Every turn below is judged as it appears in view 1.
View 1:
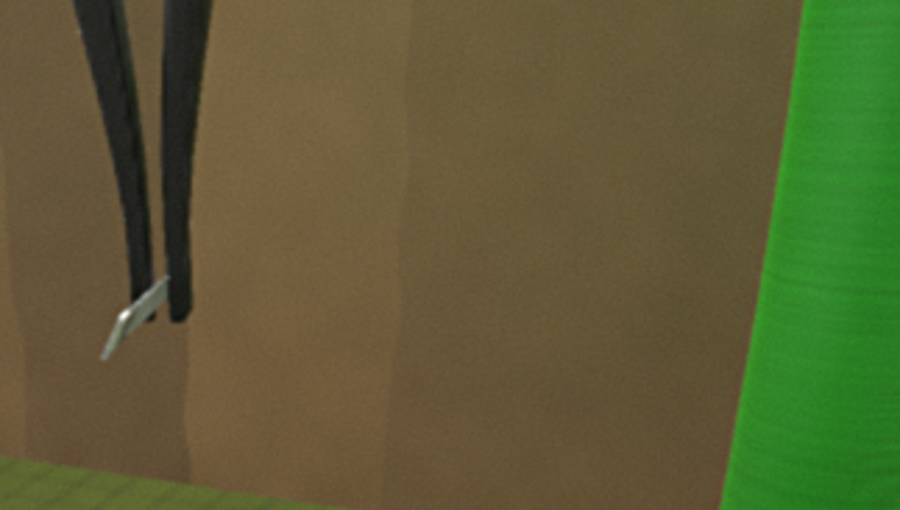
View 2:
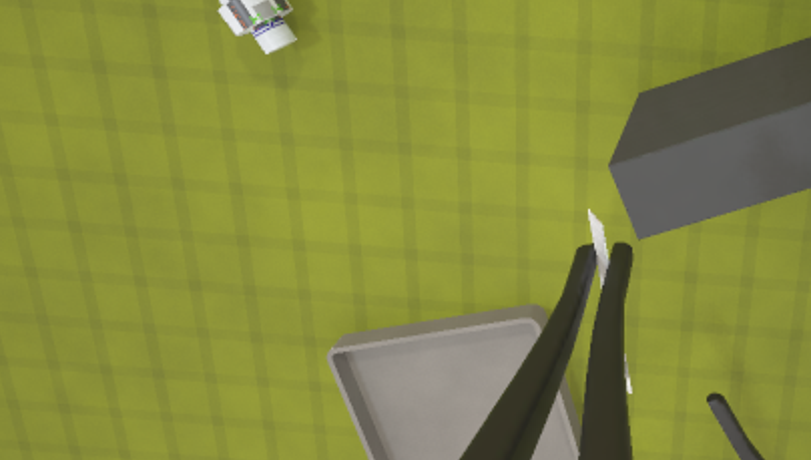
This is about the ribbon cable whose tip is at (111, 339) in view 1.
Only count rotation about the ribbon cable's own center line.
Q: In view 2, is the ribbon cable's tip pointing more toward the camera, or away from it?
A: Away

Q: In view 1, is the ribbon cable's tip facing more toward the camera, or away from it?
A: Toward

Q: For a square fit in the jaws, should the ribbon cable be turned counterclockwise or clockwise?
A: Counterclockwise
